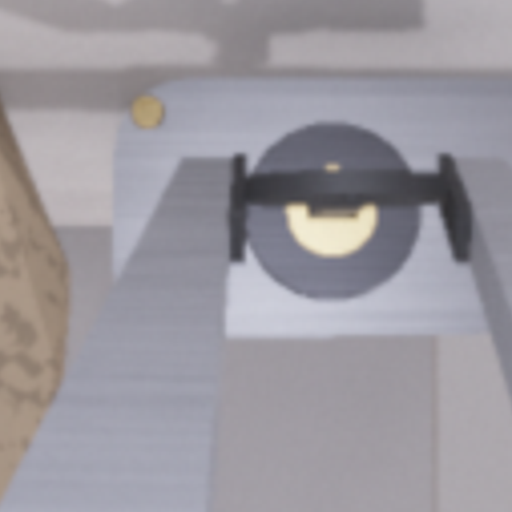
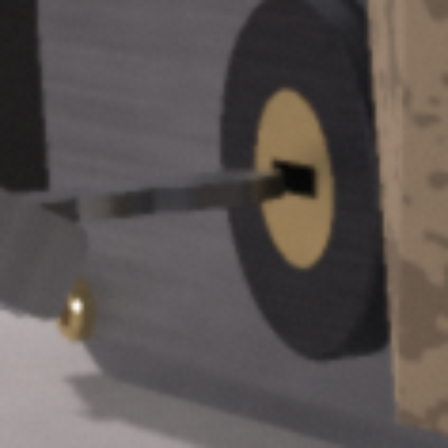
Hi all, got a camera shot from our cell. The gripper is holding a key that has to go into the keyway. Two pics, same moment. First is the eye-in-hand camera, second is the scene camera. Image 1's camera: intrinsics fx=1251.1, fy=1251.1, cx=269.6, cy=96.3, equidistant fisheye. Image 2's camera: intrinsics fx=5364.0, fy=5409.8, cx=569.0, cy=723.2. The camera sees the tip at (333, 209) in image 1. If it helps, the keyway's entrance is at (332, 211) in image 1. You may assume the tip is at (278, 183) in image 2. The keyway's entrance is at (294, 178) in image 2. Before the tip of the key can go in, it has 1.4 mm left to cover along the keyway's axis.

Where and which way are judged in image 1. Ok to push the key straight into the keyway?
Yes. It's lined up and straight, so push it straight in.
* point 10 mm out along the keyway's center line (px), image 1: (335, 206)
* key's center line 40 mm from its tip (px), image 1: (349, 187)
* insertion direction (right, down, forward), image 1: [0.00, 0.16, 0.99]
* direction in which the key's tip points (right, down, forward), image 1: [0.00, 0.16, 0.99]
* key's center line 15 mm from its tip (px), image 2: (98, 203)
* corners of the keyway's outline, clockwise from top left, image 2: (271, 158), (316, 166), (318, 199), (273, 190)
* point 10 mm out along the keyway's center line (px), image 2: (175, 192)
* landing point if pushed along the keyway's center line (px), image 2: (294, 181)
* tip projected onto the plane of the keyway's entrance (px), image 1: (332, 209)
